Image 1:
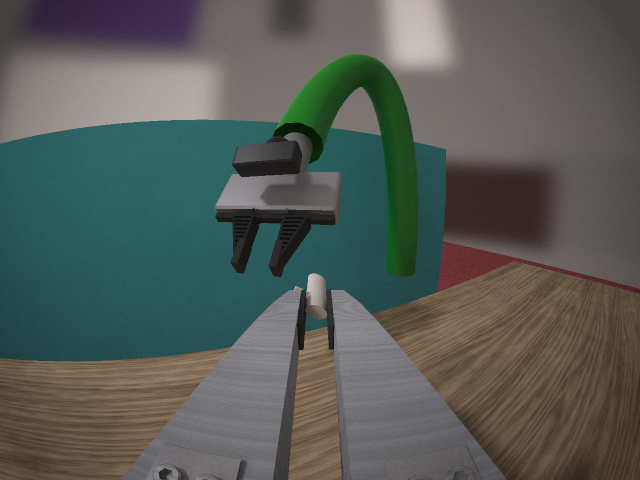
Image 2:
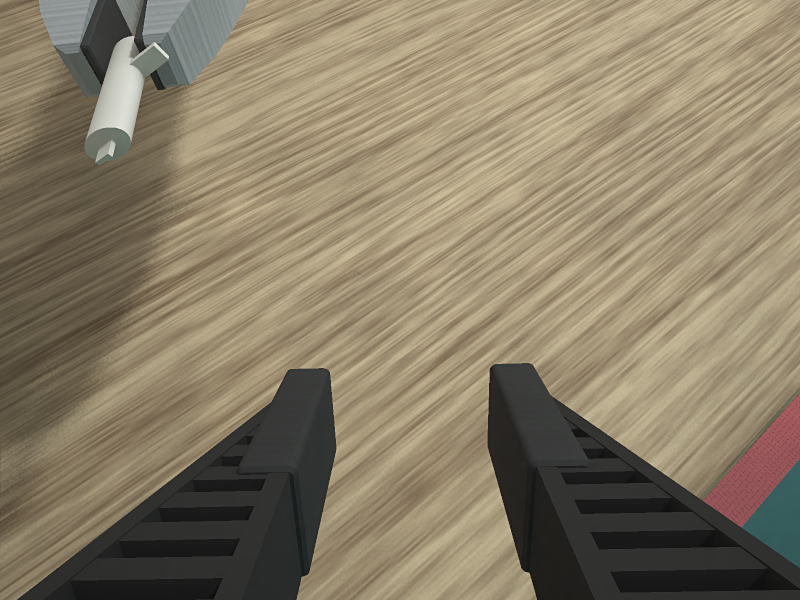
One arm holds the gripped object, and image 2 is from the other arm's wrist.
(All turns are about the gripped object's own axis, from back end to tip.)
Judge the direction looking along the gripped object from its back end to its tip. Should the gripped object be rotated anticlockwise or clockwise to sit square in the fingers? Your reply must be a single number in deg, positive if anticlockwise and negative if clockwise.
26.7
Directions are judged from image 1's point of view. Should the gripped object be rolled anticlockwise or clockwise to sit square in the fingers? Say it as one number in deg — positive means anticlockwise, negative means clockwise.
26.7
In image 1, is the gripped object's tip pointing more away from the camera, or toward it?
away
